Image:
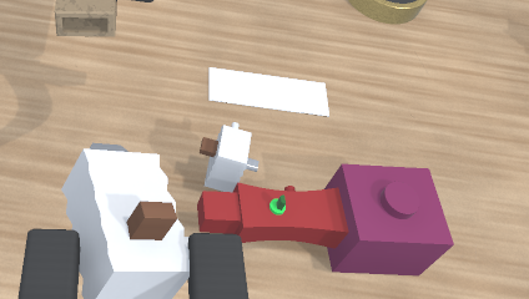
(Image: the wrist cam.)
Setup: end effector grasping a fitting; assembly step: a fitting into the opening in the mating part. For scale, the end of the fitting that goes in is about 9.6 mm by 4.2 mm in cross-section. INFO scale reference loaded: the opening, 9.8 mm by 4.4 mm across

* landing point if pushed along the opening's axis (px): (109, 39)
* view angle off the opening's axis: 43.2 degrees

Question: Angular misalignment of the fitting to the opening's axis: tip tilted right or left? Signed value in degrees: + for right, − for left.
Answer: -14.4

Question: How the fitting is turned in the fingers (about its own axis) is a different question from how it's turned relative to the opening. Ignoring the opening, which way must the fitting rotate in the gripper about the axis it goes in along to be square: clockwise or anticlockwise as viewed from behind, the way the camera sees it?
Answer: anticlockwise

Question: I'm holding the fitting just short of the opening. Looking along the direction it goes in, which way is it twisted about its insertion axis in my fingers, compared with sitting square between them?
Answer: Clockwise

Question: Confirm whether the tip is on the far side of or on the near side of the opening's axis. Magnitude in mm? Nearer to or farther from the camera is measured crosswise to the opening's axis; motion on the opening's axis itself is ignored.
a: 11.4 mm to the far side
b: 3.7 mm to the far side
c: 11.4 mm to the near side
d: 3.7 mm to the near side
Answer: b

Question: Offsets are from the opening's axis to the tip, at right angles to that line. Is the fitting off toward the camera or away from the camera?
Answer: away from the camera

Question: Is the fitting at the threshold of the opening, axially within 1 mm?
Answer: no
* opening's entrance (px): (85, 25)
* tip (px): (104, 148)
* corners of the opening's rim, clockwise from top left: (61, 17), (107, 18), (108, 32), (63, 32)

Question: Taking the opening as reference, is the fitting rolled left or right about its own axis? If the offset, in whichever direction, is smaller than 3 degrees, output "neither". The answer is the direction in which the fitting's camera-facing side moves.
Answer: right

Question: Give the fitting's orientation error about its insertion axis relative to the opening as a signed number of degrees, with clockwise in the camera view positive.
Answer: 22.7°
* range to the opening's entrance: 15.5 cm
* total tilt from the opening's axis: 14.4 degrees
